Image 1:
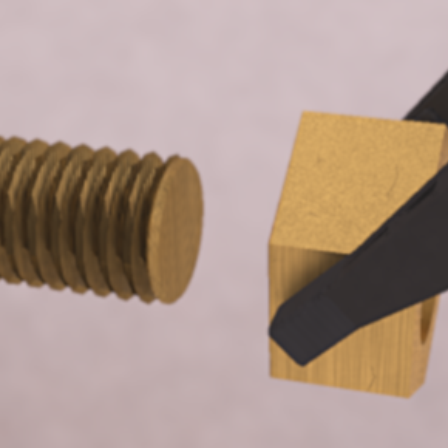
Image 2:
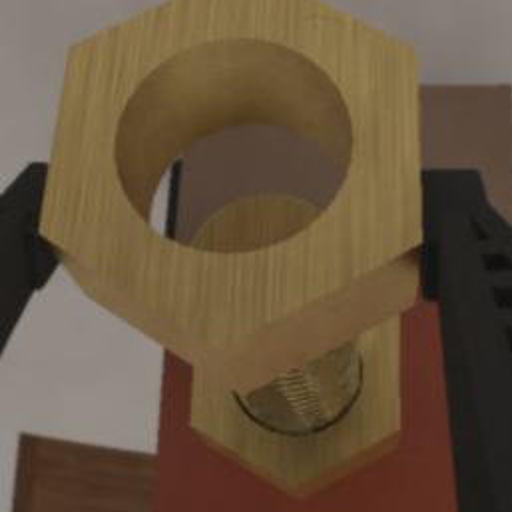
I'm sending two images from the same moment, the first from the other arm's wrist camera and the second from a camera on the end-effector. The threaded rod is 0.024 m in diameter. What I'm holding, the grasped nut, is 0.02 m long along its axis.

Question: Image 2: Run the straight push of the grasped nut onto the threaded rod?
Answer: Yes. It's lined up and straight, so push it straight on.
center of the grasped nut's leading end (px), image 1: (300,246)
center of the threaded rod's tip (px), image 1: (182,232)
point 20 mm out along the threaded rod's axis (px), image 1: (307,247)
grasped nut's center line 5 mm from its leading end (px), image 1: (333,250)
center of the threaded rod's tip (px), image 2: (267,268)
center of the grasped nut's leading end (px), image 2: (252,216)
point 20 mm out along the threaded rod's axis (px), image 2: (252,212)
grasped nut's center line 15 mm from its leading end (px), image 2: (238,162)
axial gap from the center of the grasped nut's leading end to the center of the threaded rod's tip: 19 mm
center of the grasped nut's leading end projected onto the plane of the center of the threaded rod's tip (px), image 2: (266,269)
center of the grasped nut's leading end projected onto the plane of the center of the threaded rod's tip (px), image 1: (182,231)
